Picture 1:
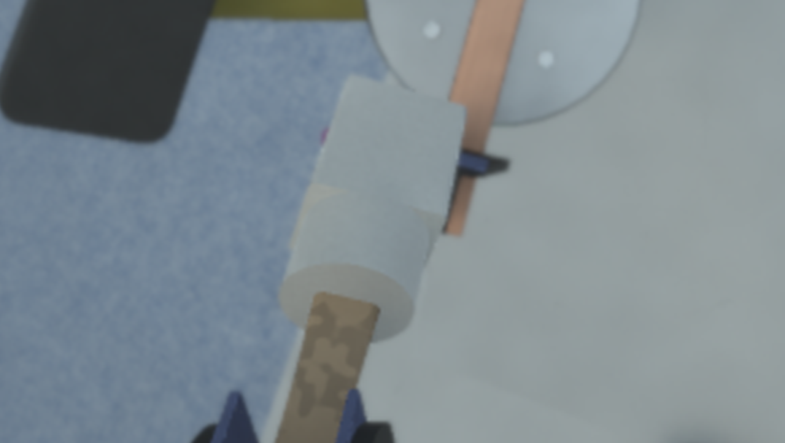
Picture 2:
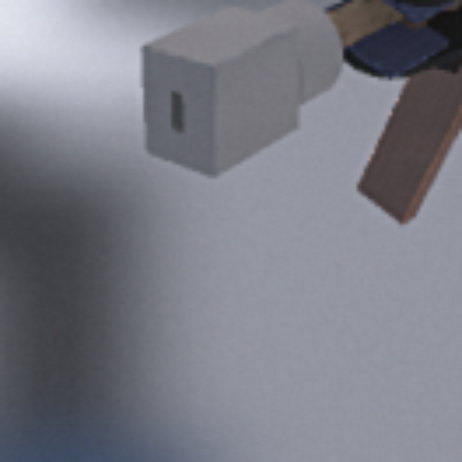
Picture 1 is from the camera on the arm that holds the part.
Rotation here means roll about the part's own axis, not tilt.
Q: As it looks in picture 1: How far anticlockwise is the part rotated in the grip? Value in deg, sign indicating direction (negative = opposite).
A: -22
